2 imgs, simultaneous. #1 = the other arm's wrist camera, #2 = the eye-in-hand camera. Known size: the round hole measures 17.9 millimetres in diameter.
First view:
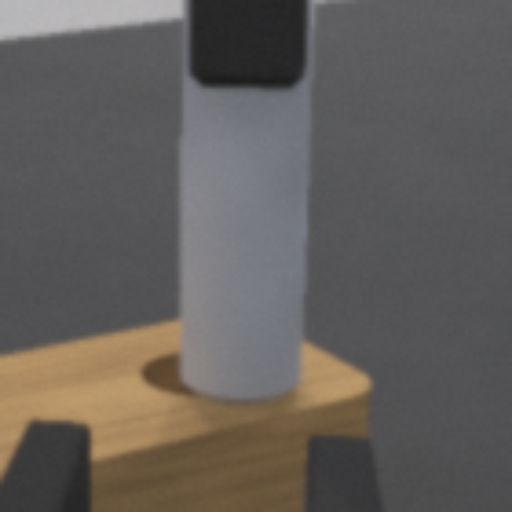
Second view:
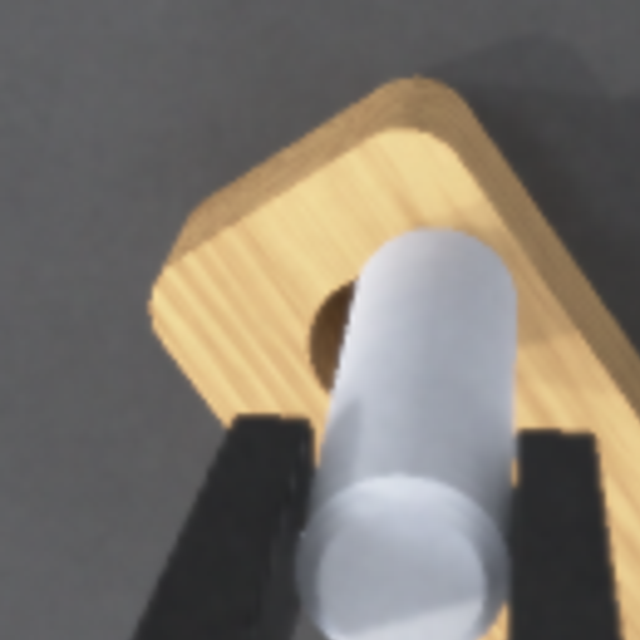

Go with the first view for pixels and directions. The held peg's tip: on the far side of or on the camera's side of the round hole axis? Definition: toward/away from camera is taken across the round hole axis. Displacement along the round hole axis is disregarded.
camera's side

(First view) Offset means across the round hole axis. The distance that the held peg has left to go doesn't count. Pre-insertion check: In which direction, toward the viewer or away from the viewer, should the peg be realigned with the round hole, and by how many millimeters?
Away from the viewer, 5.5 mm

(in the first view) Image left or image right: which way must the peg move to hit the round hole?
Image left

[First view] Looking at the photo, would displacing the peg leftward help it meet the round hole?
Yes
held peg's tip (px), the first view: (240, 387)
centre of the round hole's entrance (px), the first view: (199, 373)
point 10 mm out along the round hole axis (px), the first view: (200, 310)
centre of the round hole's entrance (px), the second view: (388, 348)
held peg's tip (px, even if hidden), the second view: (436, 297)
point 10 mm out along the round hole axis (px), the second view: (381, 384)
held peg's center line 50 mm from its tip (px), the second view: (410, 508)
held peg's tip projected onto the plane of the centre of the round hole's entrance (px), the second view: (436, 296)
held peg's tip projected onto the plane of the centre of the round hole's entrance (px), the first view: (240, 388)

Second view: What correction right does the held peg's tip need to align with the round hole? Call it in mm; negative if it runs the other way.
-4.4

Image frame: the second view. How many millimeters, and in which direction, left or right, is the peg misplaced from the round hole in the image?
4.4 mm, right
